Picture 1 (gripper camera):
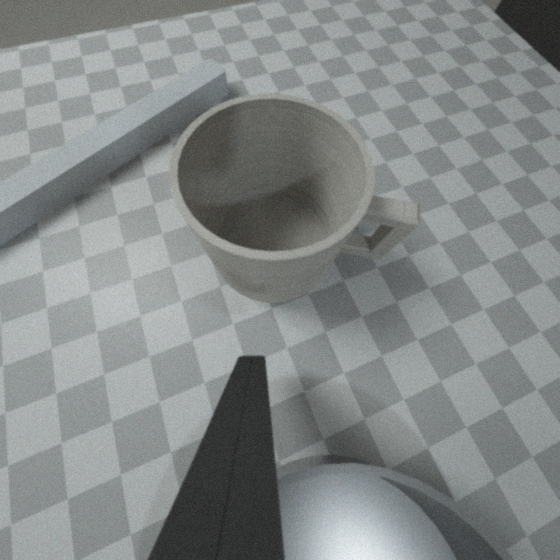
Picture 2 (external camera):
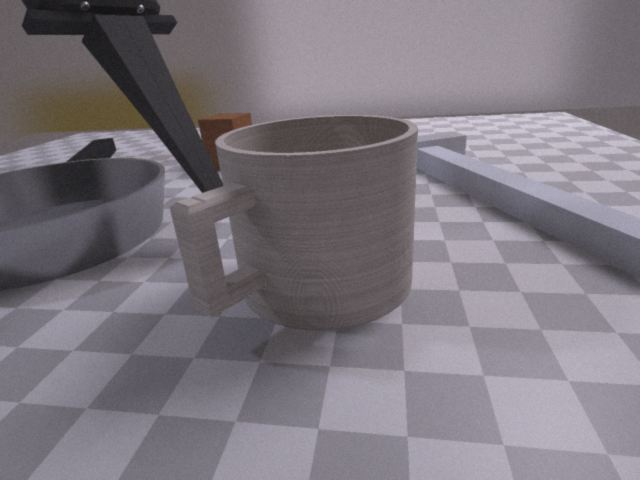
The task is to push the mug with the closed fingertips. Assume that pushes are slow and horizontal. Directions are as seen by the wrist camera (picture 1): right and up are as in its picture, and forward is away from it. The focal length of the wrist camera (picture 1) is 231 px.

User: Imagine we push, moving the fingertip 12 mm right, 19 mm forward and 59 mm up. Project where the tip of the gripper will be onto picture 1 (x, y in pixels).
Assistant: (277, 246)

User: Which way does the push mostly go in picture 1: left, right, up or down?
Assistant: up

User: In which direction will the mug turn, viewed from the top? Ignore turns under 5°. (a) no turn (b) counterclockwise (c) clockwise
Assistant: a
